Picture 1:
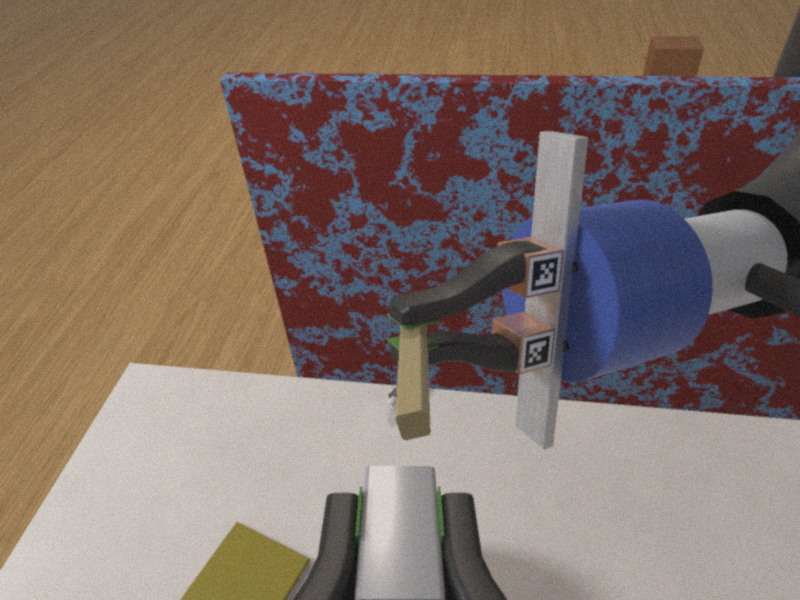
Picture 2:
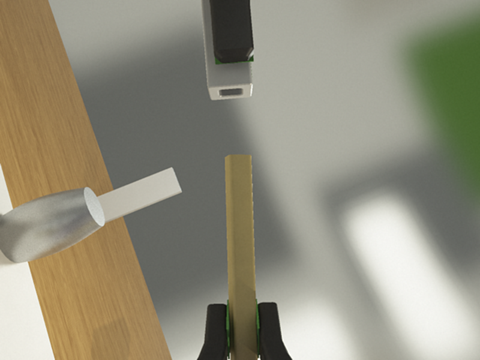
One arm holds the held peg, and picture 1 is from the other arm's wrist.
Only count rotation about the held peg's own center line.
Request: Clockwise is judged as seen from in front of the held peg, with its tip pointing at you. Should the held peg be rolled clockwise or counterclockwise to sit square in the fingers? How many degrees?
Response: clockwise, 15.9°
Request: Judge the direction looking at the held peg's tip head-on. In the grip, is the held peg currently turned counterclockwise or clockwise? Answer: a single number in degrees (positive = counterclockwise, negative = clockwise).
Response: 15.9
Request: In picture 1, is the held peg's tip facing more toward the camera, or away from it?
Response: toward
